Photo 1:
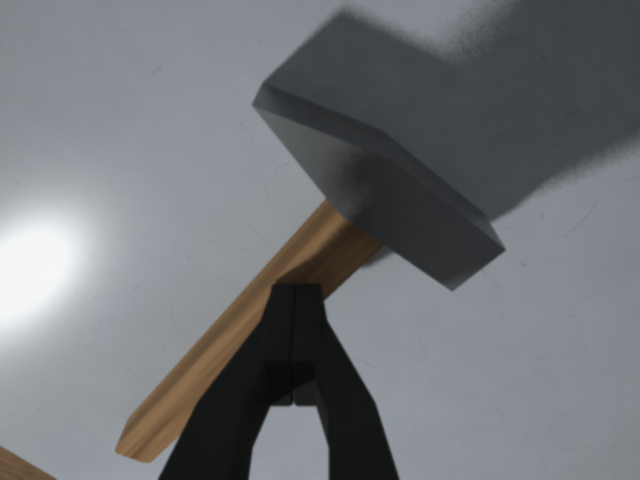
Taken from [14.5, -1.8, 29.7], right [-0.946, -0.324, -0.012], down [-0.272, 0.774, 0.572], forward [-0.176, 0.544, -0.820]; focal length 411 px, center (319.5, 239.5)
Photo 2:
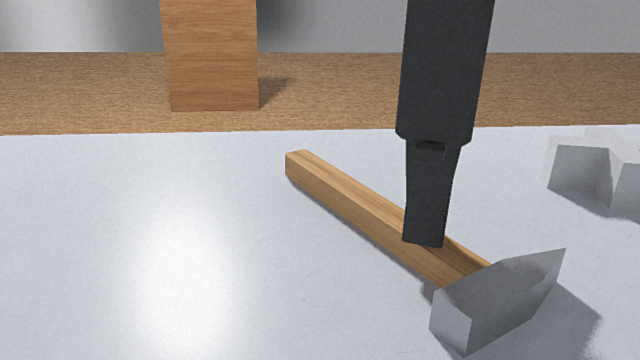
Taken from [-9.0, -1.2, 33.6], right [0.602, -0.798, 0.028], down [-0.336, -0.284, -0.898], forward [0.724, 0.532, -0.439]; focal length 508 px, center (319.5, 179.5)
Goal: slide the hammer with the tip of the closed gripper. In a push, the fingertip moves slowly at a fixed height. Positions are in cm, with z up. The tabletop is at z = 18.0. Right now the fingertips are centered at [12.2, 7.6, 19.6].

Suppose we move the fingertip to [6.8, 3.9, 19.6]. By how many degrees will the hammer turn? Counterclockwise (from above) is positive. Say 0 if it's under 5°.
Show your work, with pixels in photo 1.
The push goes from [298, 305] to [500, 265].
In photo 1, it goes mostly right.
The center of mass is at [367, 221]. Projected to the push's height, it's at [369, 233].
The push's line passes below the center of mass.
Pushing right, below the center of mass, turns it counterclockwise.
Answer: 23
